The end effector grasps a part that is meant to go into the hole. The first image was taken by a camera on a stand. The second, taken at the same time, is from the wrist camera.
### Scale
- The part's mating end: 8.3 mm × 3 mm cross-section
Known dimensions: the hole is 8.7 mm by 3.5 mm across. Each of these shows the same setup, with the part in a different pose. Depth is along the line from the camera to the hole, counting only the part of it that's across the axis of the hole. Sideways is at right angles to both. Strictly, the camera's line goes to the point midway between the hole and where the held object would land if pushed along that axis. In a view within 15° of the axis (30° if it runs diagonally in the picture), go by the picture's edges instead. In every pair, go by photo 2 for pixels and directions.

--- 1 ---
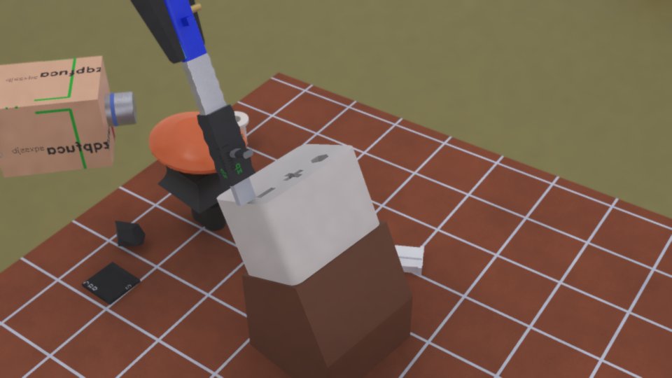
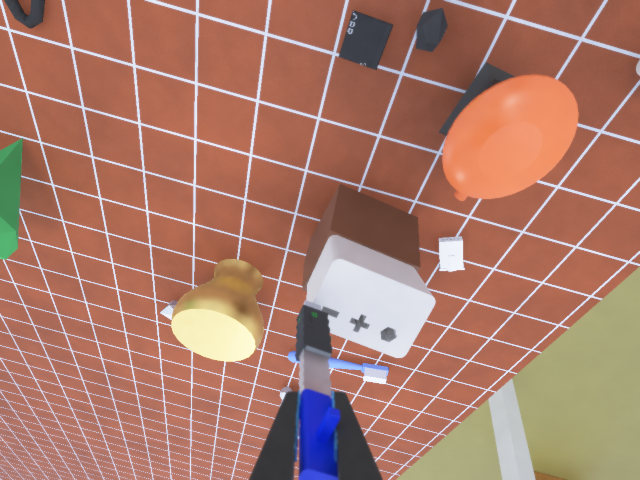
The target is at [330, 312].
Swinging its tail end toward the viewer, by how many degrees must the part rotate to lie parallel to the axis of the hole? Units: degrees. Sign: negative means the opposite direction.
1.9

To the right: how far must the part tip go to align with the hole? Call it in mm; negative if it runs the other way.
8.7

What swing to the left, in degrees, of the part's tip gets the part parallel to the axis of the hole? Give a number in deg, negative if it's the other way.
-1.0

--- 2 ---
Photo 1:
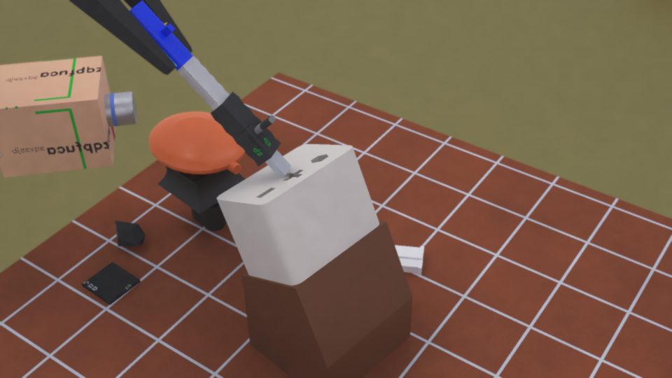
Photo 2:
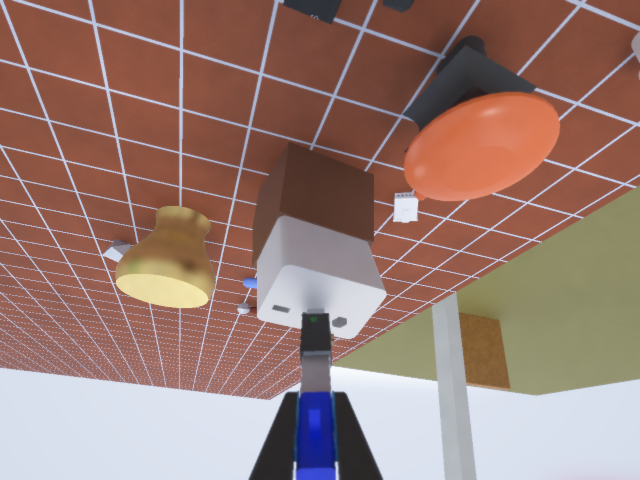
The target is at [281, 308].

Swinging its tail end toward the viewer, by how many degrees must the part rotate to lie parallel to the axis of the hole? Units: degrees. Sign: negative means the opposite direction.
-21.3

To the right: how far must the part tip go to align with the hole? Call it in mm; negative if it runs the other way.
-16.6

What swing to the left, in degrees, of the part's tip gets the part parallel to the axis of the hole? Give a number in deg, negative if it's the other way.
5.4

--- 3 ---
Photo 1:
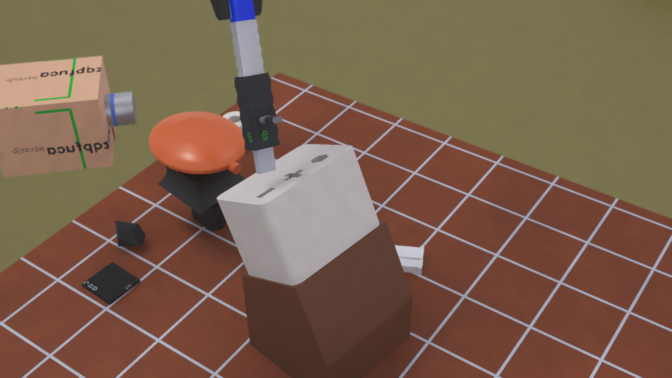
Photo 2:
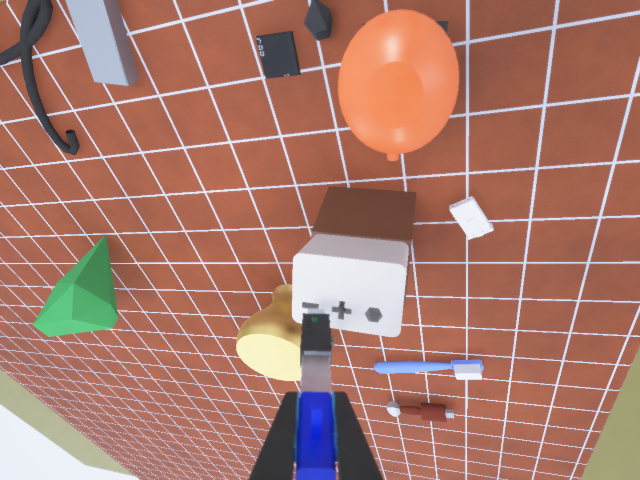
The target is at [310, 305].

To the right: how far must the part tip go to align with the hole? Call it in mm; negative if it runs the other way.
-3.7

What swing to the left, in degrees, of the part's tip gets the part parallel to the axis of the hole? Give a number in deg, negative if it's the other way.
-13.2

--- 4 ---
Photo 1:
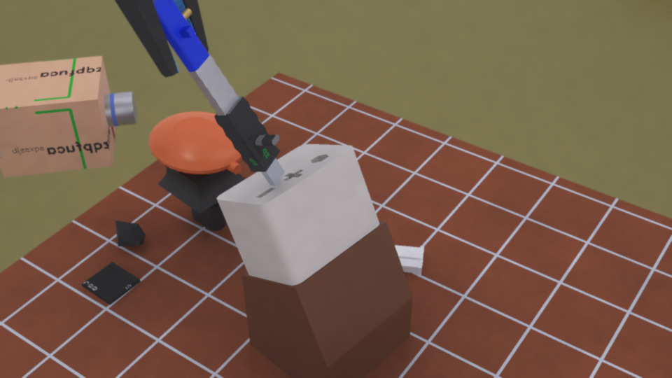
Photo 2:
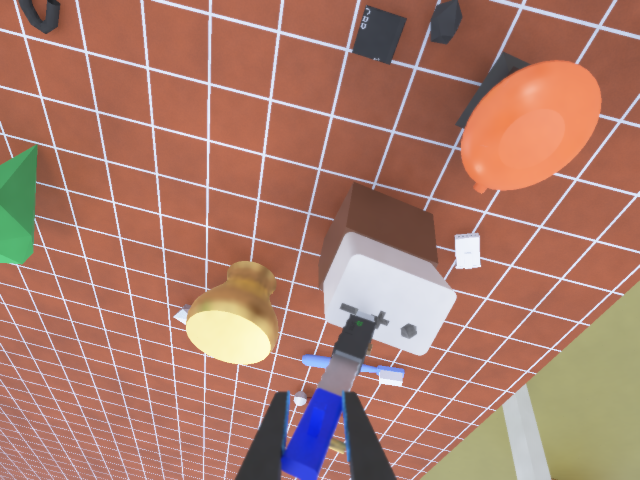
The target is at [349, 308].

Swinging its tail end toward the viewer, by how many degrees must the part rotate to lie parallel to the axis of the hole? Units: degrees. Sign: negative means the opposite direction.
-4.9

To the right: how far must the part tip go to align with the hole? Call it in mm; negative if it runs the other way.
-7.1

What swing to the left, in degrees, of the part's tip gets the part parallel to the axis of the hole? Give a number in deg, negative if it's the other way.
17.2
